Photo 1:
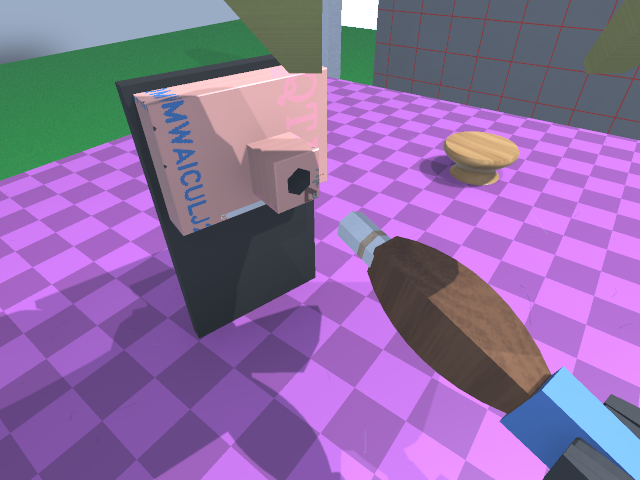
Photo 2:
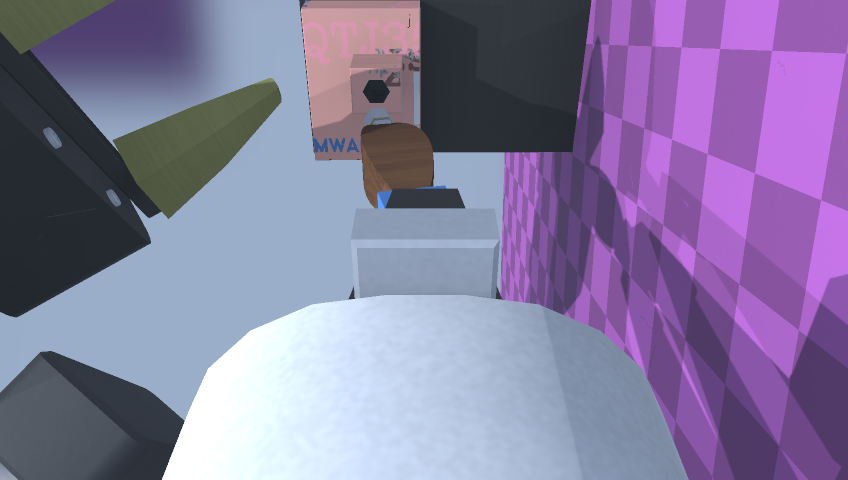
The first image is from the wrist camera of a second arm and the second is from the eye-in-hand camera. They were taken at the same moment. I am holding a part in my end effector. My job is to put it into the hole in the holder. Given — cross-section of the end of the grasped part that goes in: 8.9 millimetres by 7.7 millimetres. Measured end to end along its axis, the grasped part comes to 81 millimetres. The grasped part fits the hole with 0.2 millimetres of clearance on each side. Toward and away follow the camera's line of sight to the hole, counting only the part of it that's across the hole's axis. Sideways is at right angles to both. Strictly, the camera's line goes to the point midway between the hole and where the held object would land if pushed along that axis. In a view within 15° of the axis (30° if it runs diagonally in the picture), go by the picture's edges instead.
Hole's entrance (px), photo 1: (299, 181)
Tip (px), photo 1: (348, 222)
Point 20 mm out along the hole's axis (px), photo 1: (341, 211)
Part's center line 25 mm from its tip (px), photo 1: (417, 288)
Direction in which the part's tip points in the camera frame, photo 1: [-0.60, -0.63, 0.49]
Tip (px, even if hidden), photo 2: (377, 119)
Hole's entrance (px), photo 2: (376, 91)
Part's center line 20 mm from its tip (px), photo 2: (388, 145)
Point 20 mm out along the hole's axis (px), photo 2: (372, 114)
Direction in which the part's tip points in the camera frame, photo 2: [-0.21, -0.52, 0.83]
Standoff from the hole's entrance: 24 mm
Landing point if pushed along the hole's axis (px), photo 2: (381, 92)
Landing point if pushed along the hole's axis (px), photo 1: (298, 187)
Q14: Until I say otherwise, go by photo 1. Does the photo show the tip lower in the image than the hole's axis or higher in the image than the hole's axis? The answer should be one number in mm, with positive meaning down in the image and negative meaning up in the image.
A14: 1
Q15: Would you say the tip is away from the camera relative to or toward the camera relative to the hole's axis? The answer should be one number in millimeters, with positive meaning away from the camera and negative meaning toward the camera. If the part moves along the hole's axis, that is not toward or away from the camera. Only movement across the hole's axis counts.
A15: 1
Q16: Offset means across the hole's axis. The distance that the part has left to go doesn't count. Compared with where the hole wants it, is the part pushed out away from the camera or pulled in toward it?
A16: Pushed out
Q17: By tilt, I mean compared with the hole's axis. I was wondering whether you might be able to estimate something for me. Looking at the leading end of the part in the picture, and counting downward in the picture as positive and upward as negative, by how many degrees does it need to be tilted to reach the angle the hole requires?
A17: +8°
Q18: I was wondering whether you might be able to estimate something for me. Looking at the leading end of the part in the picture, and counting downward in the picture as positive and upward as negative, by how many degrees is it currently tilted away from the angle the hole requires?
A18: -8°
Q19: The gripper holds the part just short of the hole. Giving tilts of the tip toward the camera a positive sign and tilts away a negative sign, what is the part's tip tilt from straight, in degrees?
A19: +9°
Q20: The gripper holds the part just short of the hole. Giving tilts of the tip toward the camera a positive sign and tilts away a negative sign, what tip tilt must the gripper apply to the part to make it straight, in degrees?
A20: -9°
